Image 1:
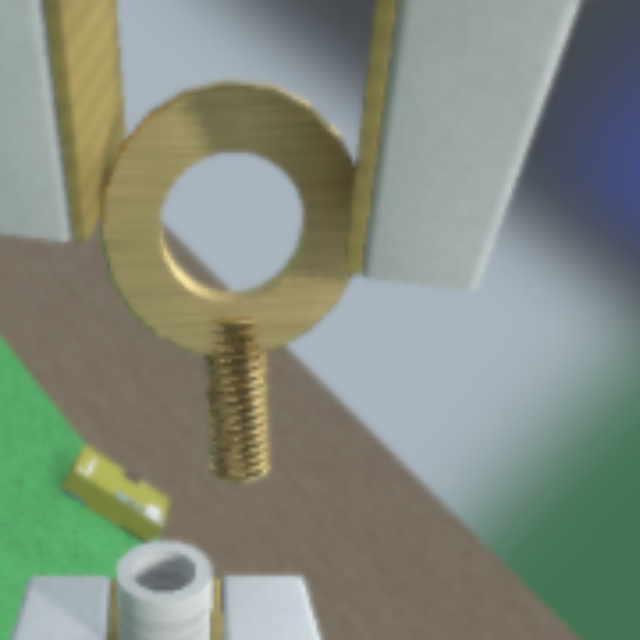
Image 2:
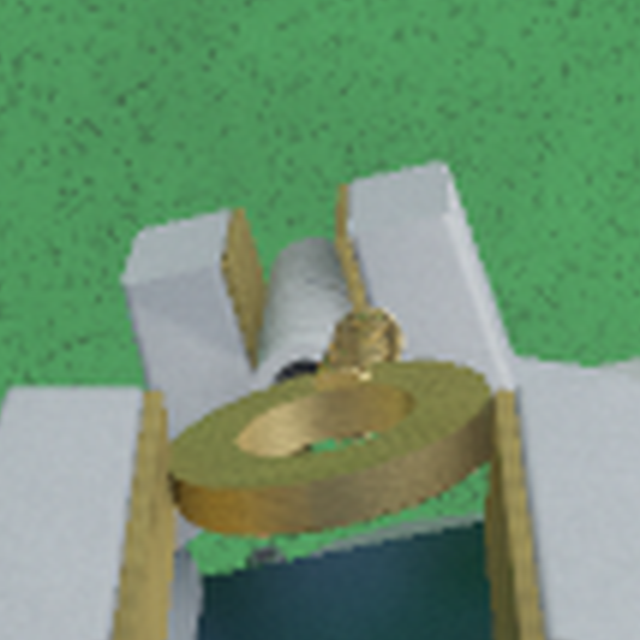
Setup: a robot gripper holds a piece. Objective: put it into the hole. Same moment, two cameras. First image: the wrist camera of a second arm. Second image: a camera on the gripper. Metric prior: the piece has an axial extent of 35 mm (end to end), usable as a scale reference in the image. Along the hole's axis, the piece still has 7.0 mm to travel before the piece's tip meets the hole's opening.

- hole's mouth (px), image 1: [164, 570]
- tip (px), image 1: [239, 471]
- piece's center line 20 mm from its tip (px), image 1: [233, 268]
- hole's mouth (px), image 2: [306, 391]
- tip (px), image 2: [368, 339]
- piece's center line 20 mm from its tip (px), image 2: [339, 424]
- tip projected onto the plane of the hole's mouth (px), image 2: [369, 302]
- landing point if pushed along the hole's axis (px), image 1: [236, 526]

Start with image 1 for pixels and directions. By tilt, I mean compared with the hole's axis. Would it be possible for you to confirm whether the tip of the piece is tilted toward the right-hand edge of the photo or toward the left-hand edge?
It is tilted toward the right-hand edge.

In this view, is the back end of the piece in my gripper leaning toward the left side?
Yes

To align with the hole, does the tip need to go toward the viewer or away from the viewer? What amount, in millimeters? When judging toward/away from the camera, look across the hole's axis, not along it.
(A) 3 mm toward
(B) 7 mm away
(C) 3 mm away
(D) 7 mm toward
D

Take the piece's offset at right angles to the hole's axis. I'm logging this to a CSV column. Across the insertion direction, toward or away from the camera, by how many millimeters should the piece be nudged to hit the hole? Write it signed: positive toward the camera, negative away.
7

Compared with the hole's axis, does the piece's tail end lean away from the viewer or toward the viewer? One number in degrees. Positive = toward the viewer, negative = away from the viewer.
-10

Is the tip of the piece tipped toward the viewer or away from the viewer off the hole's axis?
toward

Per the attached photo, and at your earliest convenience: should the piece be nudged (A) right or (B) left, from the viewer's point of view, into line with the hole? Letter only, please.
B

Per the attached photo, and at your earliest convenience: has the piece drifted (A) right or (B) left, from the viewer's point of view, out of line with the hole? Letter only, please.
A
